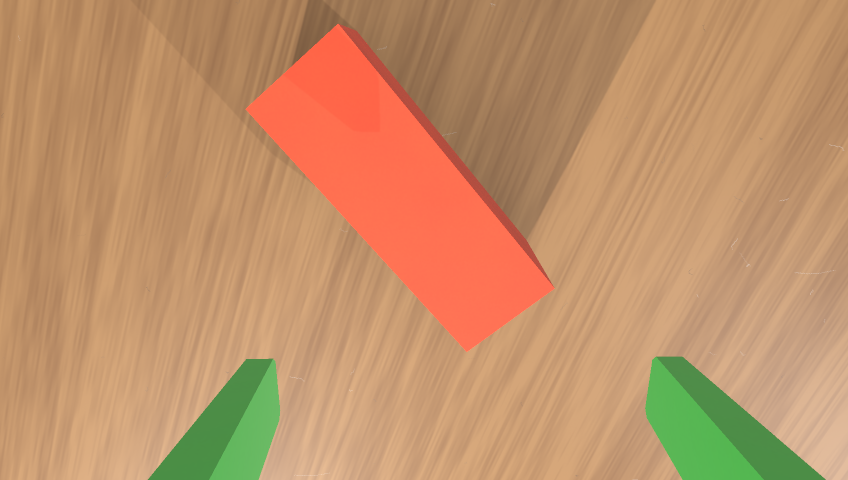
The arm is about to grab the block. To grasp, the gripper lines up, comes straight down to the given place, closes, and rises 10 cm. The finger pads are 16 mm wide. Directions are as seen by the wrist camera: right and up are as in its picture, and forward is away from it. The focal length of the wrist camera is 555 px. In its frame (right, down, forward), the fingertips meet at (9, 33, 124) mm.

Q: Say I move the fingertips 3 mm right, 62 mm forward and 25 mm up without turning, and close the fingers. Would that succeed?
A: Yes.

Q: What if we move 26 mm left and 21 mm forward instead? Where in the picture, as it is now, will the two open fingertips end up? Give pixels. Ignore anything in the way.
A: (200, 365) and (519, 363)

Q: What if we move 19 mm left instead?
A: (194, 386) and (566, 384)
